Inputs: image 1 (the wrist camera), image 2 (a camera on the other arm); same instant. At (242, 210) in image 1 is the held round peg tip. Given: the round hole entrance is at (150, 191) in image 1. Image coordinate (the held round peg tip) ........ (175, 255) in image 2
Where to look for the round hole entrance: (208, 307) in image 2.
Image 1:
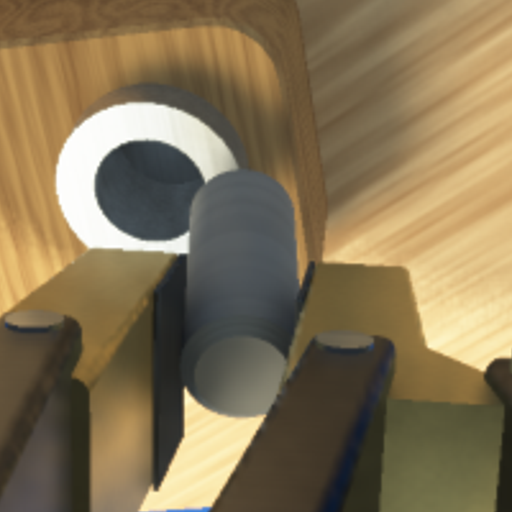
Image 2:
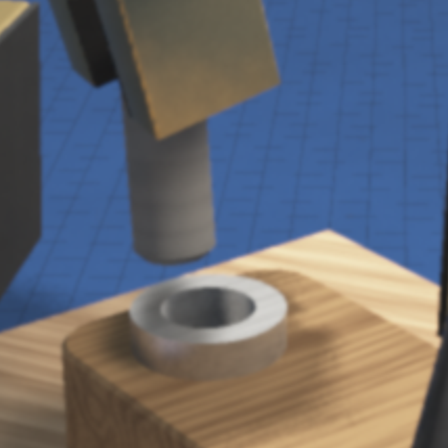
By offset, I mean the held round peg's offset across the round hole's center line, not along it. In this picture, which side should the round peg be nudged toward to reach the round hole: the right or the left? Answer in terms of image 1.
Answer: It should be nudged toward the left.
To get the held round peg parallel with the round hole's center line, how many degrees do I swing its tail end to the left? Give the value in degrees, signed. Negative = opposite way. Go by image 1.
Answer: 6
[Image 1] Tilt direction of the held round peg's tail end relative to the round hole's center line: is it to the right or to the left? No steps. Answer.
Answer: right
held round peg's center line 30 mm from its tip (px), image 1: (242, 345)
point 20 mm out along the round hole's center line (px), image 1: (121, 271)
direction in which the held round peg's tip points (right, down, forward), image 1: [-0.05, -0.57, 0.82]
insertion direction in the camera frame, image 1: [0.05, -0.56, 0.82]
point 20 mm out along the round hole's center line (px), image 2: (205, 183)
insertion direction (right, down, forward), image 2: [-0.01, 0.93, 0.37]
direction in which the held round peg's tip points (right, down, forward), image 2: [0.04, 0.96, 0.29]
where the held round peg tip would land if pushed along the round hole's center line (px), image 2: (175, 277)
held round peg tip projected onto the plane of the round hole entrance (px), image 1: (245, 196)
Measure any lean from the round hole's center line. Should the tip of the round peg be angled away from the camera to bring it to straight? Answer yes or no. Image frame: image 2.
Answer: yes
